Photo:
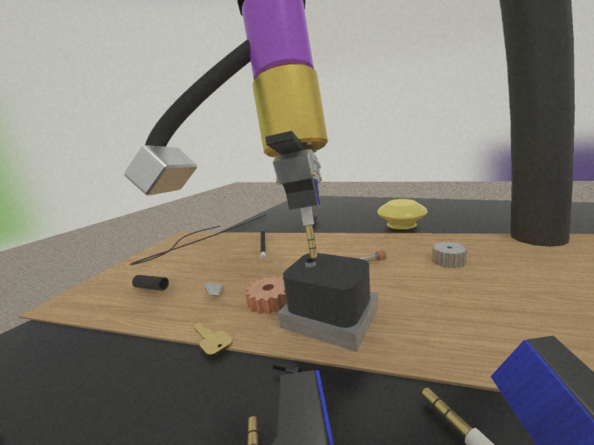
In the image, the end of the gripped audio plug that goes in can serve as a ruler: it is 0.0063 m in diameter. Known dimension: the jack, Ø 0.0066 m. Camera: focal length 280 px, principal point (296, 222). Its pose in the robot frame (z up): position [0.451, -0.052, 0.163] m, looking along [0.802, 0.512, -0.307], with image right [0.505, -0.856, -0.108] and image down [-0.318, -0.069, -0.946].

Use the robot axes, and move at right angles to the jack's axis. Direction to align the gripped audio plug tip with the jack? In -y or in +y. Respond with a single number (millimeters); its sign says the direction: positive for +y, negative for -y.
3.8
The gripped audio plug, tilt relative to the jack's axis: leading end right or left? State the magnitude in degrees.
right, 4°
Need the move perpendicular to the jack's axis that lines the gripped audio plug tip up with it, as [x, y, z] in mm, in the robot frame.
[-1.3, 3.8, 0.0]
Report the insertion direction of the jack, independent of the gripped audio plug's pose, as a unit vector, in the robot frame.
[0.00, 0.00, -1.00]
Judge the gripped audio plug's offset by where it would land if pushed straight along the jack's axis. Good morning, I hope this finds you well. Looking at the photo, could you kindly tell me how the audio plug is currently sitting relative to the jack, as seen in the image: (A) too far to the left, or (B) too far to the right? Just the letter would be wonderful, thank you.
B
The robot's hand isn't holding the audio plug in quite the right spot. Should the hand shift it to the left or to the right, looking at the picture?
It should shift it to the left.
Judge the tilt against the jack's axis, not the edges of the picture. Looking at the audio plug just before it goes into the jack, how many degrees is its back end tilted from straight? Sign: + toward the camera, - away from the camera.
-15°
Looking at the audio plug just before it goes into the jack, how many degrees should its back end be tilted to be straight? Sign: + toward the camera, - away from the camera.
+15°
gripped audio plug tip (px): (314, 258)
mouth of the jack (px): (310, 260)
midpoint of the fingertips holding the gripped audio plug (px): (305, 207)
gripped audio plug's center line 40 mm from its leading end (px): (306, 213)
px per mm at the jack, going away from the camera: 0.5
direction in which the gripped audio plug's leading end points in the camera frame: [0.17, 0.99, 0.05]
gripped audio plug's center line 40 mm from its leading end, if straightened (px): (310, 214)
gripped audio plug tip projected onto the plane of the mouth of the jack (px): (314, 260)
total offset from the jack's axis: 4.0 mm
